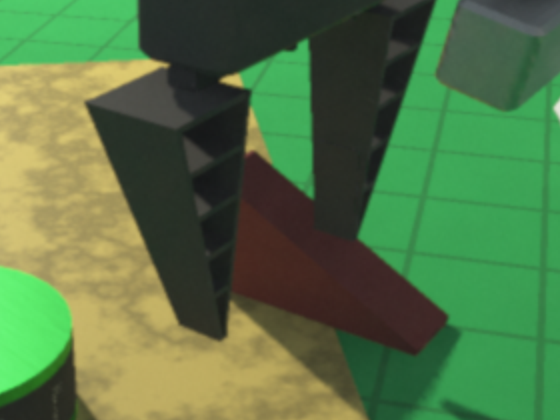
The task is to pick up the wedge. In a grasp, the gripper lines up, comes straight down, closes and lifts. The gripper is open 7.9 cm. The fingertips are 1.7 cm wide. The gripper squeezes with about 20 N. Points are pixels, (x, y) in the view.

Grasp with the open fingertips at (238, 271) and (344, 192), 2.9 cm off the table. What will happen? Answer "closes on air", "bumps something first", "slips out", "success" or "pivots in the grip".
success
